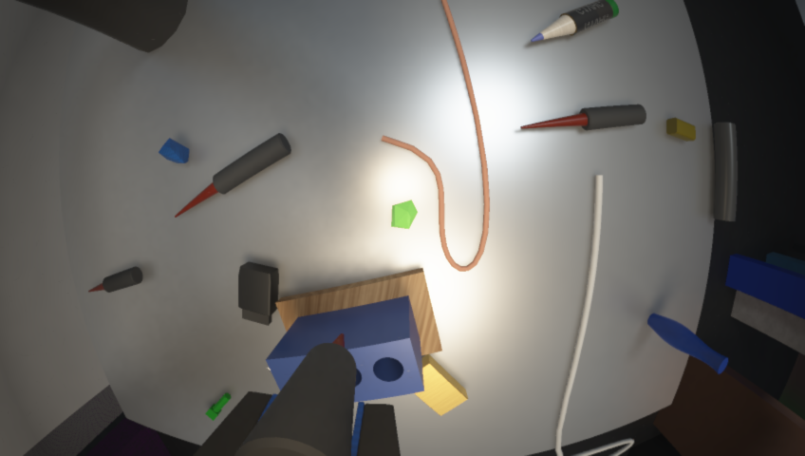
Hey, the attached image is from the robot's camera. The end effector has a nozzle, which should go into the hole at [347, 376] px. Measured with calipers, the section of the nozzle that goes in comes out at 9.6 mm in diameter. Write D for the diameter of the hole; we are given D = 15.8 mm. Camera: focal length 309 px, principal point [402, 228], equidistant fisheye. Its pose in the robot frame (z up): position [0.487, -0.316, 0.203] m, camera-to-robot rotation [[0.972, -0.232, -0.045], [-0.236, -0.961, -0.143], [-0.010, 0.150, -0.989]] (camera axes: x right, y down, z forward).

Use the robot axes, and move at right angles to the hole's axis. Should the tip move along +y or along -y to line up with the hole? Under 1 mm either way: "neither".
-y
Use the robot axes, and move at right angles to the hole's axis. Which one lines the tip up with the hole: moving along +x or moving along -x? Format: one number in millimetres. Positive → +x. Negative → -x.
-7.1
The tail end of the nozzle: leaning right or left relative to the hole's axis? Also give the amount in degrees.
1° right
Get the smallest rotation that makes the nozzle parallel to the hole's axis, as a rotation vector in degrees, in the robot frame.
[15, -11, 0]
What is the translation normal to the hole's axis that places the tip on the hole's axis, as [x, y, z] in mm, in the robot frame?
[-7.1, -27.0, 0.0]
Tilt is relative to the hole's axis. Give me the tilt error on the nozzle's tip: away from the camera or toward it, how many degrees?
Away from the camera, 19°
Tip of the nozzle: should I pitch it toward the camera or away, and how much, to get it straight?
Toward, 19°
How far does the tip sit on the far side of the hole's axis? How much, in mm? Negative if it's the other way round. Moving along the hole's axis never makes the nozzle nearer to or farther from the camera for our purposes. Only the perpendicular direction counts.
-26.4
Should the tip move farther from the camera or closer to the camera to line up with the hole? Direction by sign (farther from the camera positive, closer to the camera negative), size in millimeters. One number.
26.4
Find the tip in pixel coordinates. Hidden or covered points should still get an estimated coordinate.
[342, 335]
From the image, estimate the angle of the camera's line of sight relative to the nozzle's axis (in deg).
12
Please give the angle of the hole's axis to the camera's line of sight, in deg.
38
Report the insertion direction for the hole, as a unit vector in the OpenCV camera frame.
[0.01, -0.15, 0.99]
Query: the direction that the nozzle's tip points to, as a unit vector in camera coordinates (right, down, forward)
[-0.12, 0.15, 0.98]
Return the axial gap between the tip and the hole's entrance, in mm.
4.9
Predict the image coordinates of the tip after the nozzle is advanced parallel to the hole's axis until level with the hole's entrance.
[343, 330]
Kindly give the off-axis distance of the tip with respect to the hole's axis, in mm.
27.9
